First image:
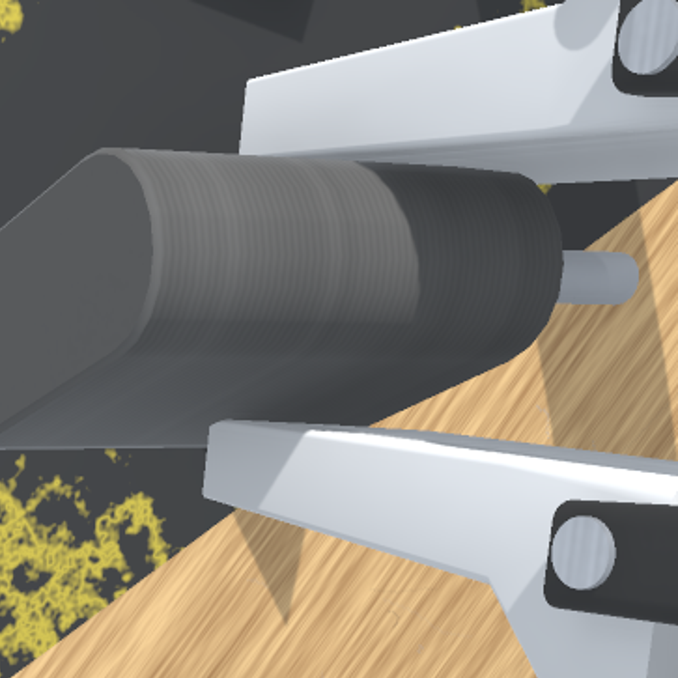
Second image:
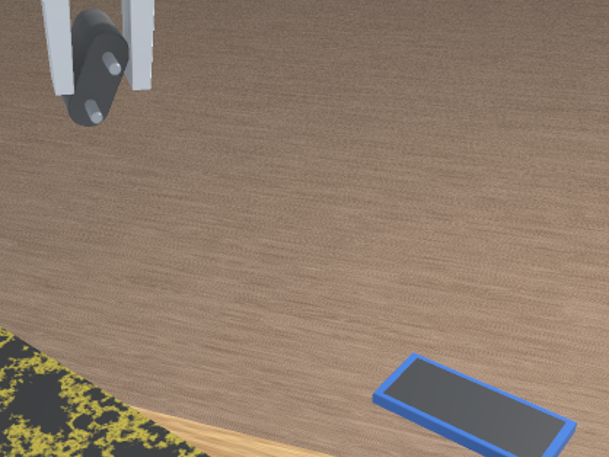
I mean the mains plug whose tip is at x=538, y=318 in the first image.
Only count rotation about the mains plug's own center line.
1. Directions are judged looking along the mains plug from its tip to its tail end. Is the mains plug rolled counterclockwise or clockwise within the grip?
clockwise

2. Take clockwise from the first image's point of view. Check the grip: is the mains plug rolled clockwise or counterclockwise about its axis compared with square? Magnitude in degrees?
counterclockwise, 22°

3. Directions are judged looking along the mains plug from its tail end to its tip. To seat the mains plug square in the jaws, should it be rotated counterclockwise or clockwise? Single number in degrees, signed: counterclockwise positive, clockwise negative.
-22

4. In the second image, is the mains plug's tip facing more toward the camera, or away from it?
toward
